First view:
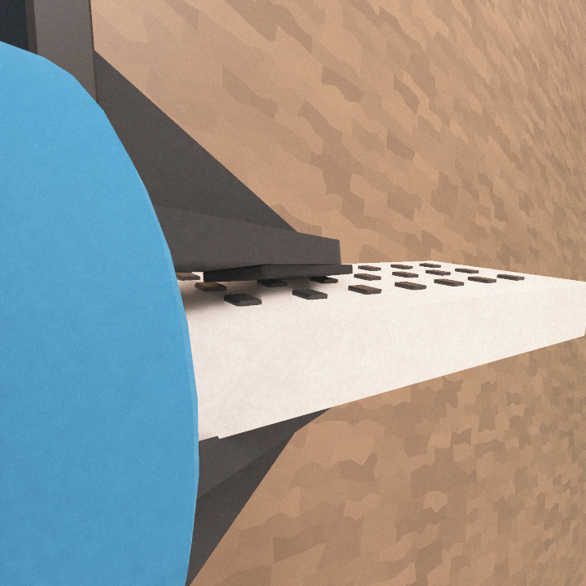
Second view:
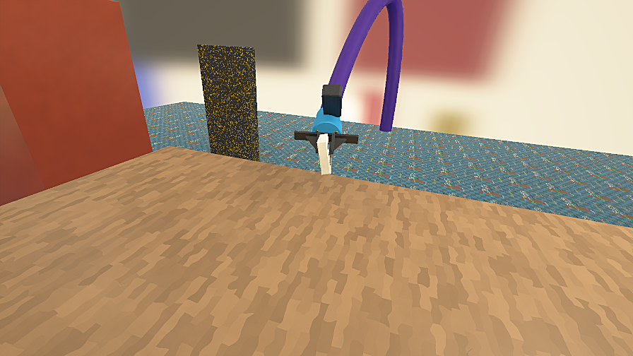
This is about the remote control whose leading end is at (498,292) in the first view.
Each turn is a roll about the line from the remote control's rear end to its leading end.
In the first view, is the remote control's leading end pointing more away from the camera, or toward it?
Away

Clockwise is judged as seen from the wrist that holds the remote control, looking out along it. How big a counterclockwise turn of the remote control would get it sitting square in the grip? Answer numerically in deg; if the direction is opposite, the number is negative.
+12

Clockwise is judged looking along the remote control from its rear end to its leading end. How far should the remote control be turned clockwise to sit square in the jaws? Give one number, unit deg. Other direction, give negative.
-12
